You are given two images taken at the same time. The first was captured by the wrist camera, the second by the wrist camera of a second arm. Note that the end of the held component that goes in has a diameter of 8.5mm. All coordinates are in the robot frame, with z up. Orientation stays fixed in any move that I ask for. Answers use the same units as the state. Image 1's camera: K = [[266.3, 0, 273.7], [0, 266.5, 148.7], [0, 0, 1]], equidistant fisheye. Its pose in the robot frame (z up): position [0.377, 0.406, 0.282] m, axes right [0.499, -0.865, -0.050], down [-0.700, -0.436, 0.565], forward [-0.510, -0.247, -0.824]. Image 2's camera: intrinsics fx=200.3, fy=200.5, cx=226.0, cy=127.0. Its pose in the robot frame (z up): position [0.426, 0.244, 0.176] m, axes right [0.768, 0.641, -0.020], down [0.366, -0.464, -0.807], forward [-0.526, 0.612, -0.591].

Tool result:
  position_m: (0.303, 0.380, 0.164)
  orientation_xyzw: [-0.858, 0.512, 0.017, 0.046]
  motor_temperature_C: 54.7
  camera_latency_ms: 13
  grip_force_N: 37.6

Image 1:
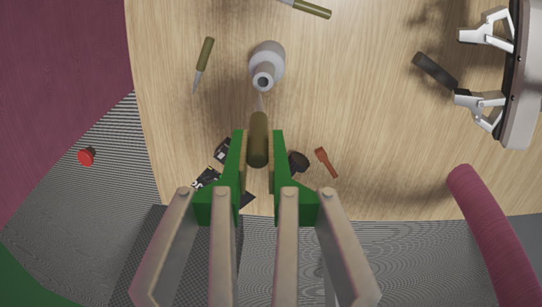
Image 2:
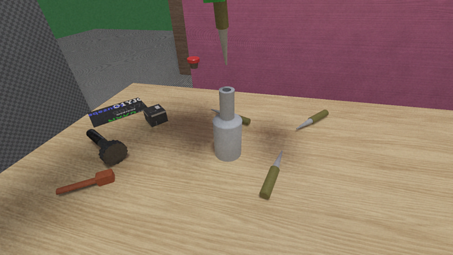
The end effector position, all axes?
(0.303, 0.380, 0.164)

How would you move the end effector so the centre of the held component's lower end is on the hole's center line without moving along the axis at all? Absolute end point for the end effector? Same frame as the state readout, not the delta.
(0.303, 0.380, 0.164)

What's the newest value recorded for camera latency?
13 ms

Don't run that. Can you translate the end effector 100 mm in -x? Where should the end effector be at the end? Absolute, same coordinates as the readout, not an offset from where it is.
(0.203, 0.380, 0.164)
